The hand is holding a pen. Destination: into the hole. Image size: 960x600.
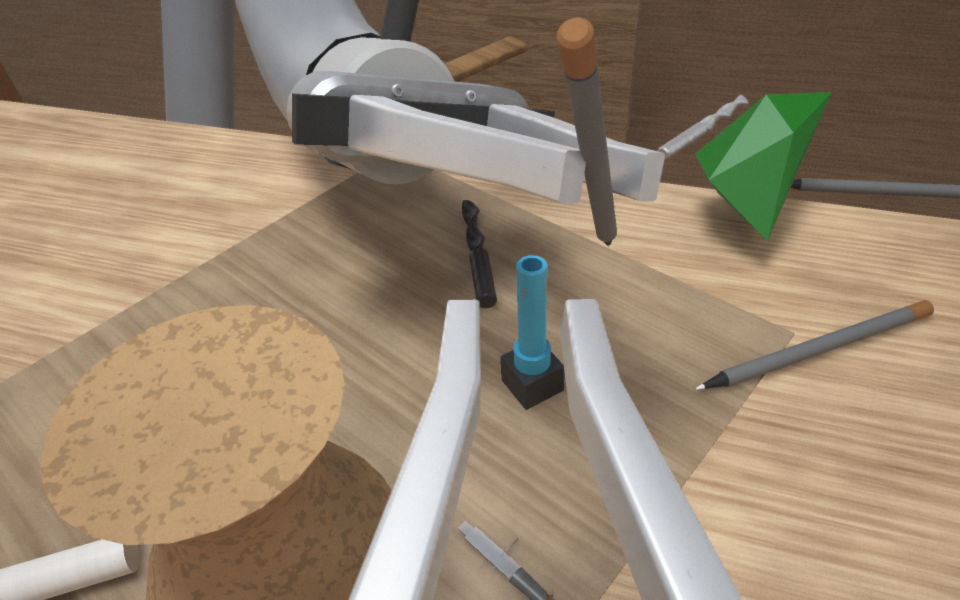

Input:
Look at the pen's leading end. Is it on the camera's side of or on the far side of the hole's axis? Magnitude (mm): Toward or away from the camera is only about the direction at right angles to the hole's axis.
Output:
10.6 mm to the far side
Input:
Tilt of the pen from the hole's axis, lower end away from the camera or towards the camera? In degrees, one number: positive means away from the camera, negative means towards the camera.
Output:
31
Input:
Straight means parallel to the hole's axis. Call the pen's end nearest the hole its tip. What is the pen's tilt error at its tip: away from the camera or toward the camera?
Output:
The tip is off by 31° away from the camera.
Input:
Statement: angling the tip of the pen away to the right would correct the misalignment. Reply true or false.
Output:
false
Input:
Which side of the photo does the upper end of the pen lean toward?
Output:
The left.
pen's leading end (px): (608, 246)
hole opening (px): (531, 264)
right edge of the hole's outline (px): (542, 265)
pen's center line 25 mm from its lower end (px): (604, 220)
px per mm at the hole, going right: 2.7
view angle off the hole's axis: 49°
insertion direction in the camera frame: [0.06, 0.72, 0.69]
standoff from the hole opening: 1.7 mm
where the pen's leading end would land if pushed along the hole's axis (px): (608, 249)
